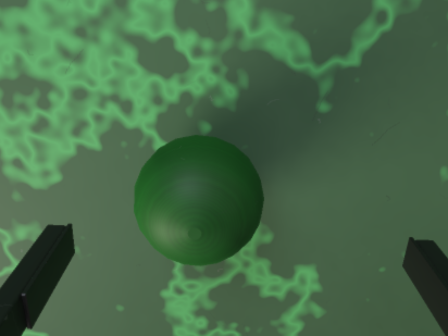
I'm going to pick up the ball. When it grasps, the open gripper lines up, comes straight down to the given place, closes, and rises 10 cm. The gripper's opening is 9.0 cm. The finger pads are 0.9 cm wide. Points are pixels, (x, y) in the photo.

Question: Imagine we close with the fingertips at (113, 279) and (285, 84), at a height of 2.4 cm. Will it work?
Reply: Yes.
